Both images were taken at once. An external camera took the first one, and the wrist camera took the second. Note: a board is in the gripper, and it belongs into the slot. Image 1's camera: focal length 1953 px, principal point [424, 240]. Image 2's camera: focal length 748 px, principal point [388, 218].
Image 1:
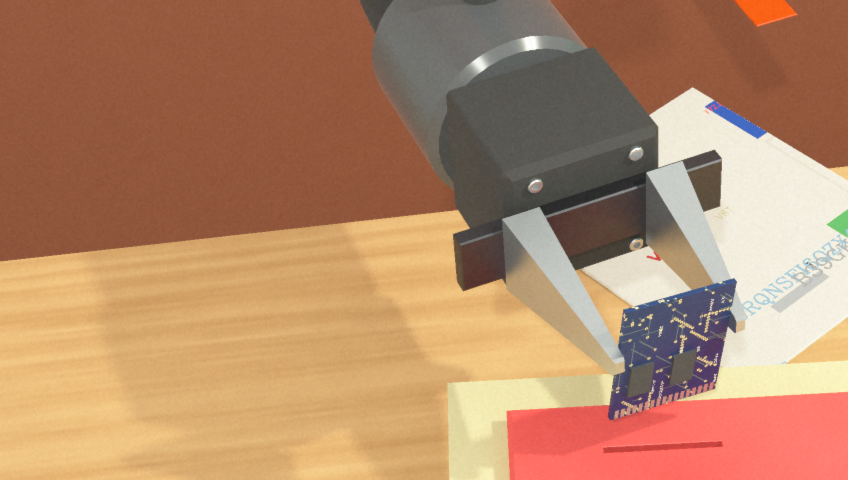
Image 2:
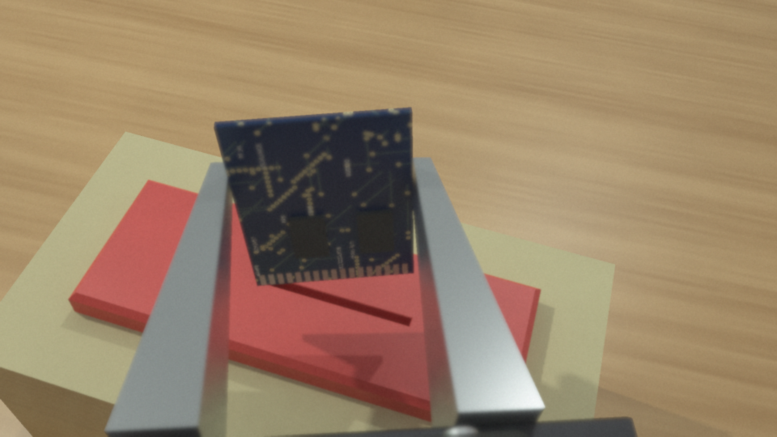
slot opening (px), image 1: [662, 446]
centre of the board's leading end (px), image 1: [661, 403]
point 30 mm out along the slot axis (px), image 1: [663, 380]
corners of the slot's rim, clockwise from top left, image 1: [603, 447], [721, 440], [722, 446], [603, 452]
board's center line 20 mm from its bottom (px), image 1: [669, 359]
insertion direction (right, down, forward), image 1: [0.07, 0.73, 0.68]
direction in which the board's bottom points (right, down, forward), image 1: [-0.03, 0.70, 0.71]
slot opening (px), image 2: [340, 301]
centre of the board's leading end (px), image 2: [335, 277]
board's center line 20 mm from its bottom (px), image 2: [327, 219]
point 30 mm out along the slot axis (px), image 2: [340, 229]
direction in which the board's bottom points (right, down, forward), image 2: [0.03, 0.66, 0.75]
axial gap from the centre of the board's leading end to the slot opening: 16.0 mm
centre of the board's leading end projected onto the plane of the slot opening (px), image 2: [335, 313]
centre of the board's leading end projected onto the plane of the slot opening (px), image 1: [661, 438]
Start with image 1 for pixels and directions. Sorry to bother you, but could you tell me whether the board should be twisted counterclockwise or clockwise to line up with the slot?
Clockwise
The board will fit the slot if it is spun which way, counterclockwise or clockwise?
clockwise
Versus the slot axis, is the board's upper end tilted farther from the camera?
no
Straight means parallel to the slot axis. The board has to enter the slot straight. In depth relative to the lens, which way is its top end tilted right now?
Toward the lens
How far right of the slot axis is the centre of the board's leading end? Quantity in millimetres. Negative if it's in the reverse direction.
-0.4
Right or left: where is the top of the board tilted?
right
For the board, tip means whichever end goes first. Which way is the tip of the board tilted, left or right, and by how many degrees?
Left, 6 degrees
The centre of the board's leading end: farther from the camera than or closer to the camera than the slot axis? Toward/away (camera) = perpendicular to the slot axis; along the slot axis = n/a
farther
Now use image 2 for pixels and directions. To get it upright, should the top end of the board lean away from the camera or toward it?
toward
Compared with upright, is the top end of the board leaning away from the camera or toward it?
away
